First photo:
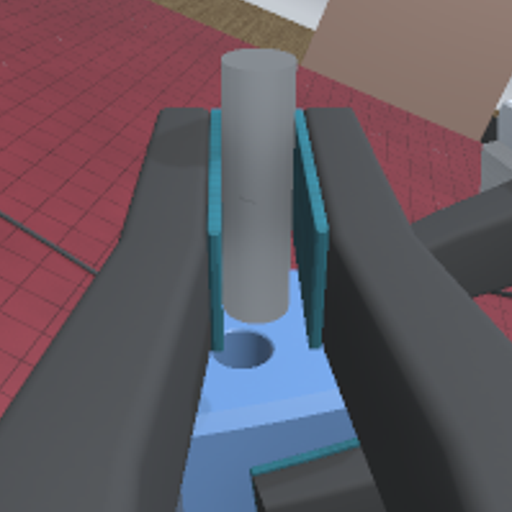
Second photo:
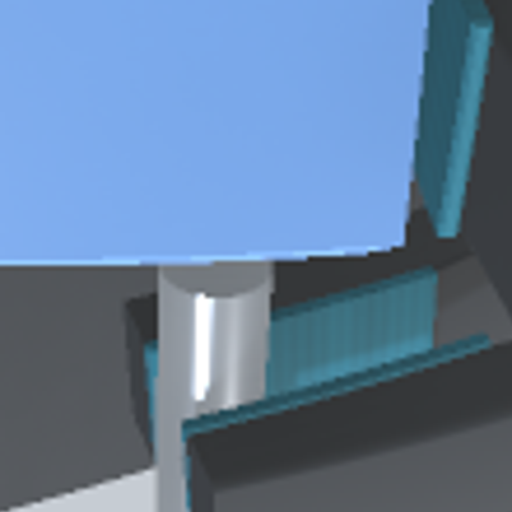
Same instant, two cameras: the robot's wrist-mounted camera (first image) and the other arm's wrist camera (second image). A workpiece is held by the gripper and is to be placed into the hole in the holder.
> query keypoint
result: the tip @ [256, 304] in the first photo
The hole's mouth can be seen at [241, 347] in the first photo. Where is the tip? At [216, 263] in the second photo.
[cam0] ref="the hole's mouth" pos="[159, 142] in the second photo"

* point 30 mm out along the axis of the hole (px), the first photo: [241, 181]
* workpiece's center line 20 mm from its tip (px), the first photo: [257, 183]
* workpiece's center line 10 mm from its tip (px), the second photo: [212, 350]
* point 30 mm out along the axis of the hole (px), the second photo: [155, 410]
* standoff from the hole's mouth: 11.9 mm
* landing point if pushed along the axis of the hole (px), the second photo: [220, 147]
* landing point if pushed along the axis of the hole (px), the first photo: [255, 365]
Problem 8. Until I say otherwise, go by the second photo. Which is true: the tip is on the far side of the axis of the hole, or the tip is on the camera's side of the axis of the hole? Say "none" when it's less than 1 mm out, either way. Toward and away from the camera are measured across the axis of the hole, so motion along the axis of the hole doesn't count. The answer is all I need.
none
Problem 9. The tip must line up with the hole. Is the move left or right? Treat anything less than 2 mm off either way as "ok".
left
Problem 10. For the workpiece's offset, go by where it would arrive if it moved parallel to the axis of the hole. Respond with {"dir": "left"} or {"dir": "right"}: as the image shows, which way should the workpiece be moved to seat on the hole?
{"dir": "left"}
